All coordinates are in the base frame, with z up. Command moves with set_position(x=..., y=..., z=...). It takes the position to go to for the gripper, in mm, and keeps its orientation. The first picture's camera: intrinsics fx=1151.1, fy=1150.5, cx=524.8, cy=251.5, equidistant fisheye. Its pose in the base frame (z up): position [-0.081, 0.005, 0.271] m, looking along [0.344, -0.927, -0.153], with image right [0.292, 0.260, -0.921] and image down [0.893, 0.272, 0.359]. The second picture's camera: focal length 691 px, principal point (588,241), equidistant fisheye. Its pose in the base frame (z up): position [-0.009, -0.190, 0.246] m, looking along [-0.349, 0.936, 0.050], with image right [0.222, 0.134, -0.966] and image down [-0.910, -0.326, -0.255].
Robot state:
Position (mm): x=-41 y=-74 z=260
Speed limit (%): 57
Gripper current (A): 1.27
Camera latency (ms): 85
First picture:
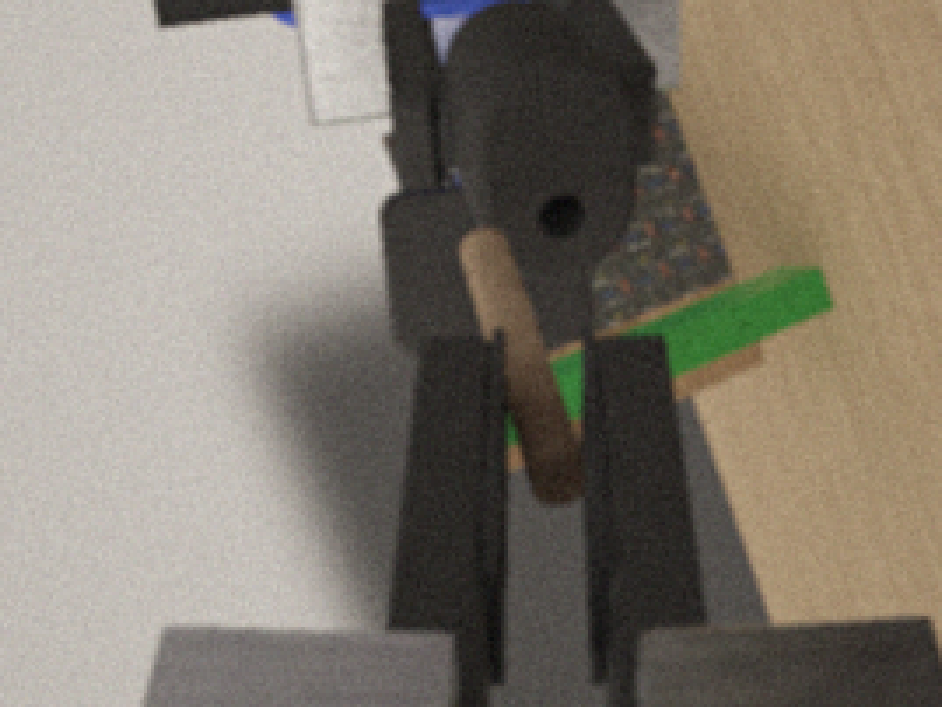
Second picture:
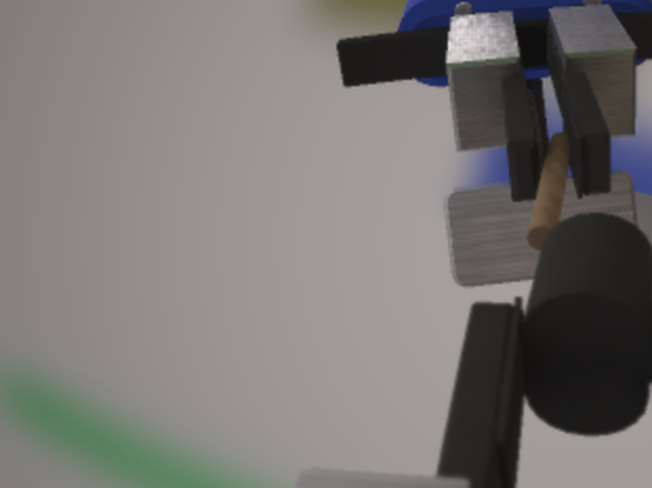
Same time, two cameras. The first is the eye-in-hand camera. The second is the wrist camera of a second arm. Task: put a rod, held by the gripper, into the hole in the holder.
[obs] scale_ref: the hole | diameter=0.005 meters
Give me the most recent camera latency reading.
85 ms
